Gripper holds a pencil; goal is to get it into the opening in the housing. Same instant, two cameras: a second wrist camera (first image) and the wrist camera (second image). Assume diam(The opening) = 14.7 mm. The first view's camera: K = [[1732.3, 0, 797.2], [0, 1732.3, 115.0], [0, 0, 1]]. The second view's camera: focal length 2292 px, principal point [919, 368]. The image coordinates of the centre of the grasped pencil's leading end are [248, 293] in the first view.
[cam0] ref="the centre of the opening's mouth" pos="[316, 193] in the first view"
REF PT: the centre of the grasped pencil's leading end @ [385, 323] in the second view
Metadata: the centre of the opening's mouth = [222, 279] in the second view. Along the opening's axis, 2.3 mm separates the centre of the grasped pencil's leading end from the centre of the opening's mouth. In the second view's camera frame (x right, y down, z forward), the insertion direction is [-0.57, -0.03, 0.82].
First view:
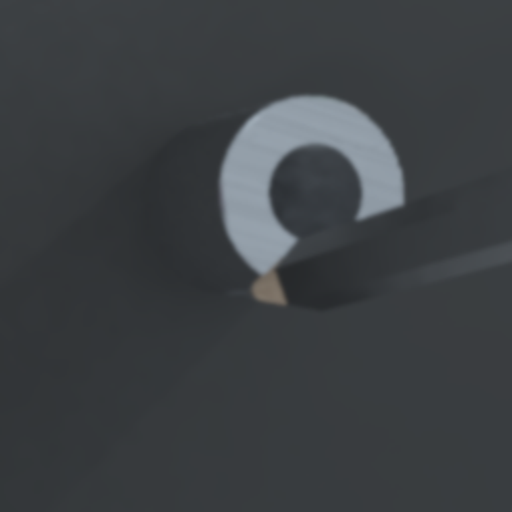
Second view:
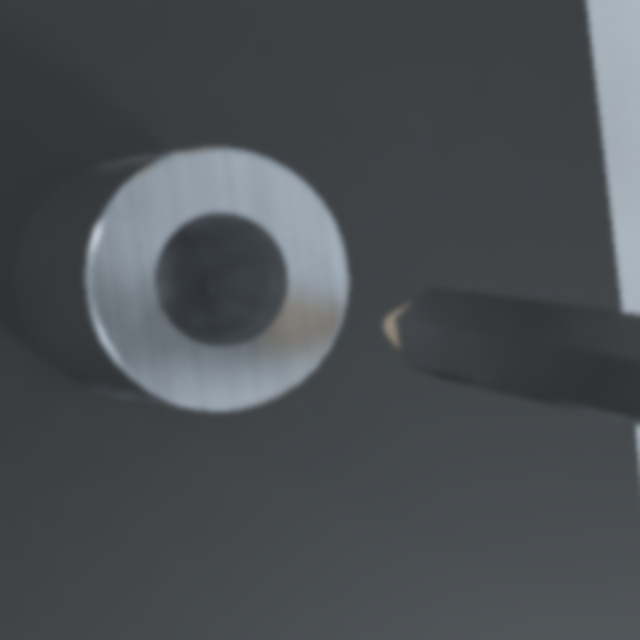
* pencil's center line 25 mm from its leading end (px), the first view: [328, 269]
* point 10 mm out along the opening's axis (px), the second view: [253, 279]
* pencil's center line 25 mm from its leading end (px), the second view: [455, 336]
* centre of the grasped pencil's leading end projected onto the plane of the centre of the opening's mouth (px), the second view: [377, 323]
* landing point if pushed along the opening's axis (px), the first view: [242, 294]
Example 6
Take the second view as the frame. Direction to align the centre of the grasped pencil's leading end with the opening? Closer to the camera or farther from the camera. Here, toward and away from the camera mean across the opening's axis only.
closer
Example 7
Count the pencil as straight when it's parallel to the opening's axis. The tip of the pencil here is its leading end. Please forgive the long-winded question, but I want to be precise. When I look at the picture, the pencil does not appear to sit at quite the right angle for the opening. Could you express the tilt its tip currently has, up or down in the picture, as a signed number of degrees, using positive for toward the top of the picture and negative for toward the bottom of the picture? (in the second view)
+2°
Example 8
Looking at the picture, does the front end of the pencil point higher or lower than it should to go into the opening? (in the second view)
higher
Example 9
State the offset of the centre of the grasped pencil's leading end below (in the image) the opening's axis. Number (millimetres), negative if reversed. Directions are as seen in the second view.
4.4
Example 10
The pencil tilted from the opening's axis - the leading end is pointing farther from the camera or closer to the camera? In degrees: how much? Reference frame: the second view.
6 degrees farther
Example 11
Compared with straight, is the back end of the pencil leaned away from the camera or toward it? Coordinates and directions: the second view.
Toward the camera
